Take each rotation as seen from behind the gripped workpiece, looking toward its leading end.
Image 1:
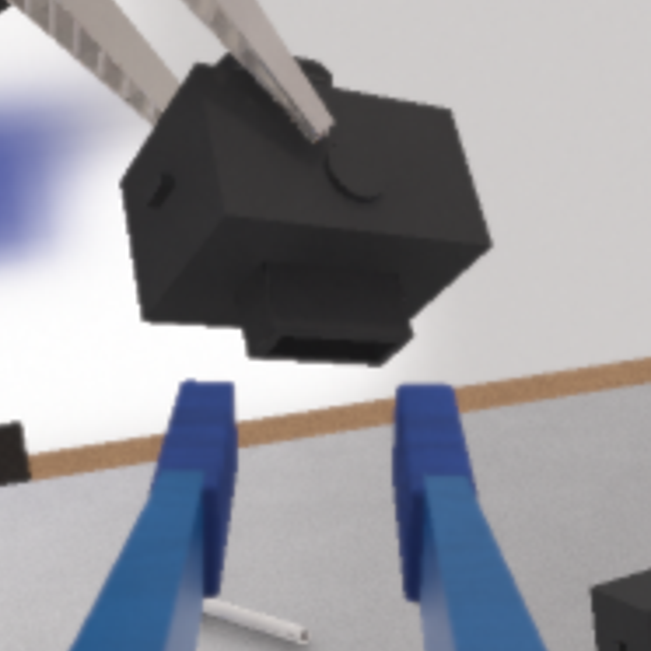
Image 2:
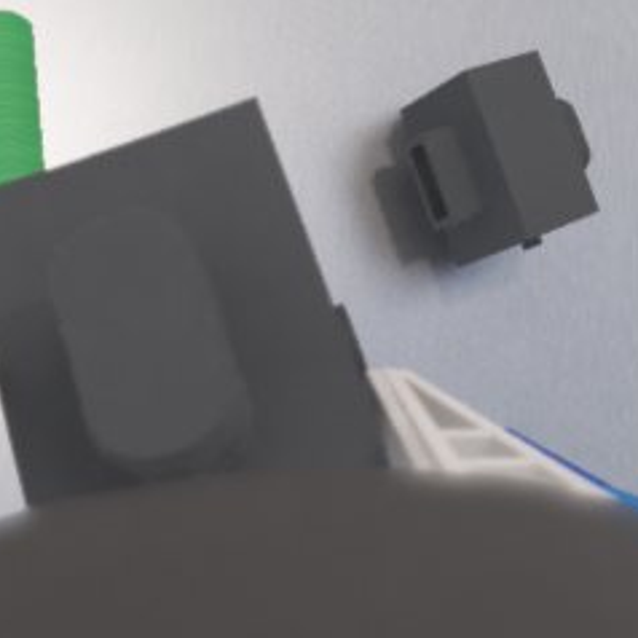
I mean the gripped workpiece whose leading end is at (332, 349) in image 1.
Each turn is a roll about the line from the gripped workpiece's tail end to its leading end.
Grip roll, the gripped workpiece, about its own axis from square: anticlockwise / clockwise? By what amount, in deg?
Anticlockwise, 19°

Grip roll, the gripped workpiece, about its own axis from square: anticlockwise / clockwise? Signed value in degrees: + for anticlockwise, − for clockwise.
19
